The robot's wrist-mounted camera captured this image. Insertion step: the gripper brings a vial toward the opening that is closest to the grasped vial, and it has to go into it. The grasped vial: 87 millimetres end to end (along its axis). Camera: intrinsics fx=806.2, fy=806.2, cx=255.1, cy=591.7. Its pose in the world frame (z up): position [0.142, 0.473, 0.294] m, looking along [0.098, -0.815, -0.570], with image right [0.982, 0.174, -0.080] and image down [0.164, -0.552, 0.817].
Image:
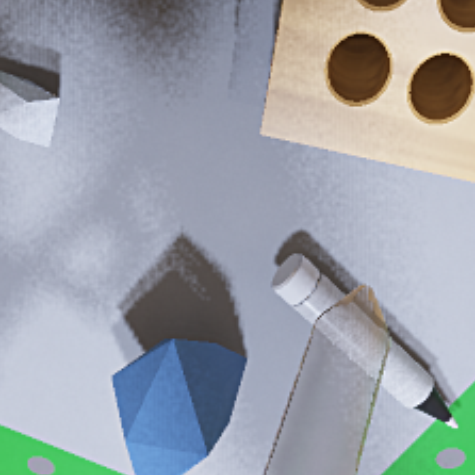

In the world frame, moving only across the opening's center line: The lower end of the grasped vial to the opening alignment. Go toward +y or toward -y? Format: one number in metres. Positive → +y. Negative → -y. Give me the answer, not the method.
+0.0009
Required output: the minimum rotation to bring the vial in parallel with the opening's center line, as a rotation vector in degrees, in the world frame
[-5, 10, 0]
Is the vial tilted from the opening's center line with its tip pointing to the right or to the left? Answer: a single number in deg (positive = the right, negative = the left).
+11
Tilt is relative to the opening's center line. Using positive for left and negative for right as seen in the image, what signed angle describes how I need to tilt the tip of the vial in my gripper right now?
11°
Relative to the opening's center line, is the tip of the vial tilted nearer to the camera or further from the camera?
Nearer
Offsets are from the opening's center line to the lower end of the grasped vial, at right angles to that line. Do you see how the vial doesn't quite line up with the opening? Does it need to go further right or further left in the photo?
It needs to go further left.
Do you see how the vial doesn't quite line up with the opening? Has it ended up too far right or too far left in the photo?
It's ended up too far right.
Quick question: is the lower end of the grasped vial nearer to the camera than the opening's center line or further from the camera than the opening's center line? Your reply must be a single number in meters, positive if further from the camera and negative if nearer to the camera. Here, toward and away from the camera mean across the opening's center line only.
+0.0014
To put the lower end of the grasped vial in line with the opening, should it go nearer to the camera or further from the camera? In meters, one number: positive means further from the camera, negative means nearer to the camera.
-0.0014
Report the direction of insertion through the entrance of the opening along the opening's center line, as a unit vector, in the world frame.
[0.00, 0.00, -1.00]
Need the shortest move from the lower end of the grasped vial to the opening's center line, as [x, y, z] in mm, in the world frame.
[-2.1, 0.9, 0.0]
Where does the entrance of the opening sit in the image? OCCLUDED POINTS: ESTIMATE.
(358, 70)
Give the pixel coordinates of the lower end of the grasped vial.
(364, 292)
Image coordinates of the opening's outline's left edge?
(327, 72)
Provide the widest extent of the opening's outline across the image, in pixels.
70 px
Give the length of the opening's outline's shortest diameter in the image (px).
62 px
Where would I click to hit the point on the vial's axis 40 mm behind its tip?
(317, 449)
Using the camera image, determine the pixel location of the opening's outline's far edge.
(358, 103)
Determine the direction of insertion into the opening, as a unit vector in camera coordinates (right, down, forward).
[0.08, -0.82, 0.57]
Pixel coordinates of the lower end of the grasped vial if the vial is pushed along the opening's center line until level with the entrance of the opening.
(365, 75)
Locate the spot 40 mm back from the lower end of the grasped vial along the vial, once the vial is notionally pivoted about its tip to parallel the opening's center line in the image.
(364, 445)
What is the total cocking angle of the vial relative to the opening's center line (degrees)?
11°
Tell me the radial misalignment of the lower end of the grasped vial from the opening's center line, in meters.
0.0023 m
